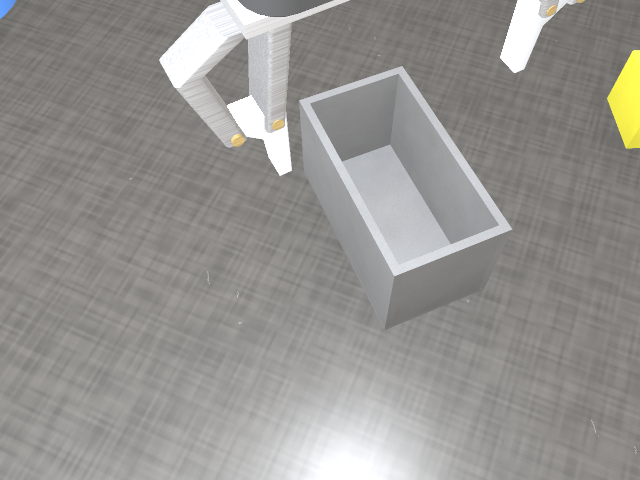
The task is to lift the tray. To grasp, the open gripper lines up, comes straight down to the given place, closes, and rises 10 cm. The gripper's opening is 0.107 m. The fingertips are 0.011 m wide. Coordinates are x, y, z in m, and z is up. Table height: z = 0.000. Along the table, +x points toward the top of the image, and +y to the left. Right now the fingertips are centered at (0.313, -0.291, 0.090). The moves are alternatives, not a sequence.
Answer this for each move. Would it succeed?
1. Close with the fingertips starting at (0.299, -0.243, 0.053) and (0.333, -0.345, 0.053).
Yes
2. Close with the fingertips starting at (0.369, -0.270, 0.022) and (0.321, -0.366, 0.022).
No
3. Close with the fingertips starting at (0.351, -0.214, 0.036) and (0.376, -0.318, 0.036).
No
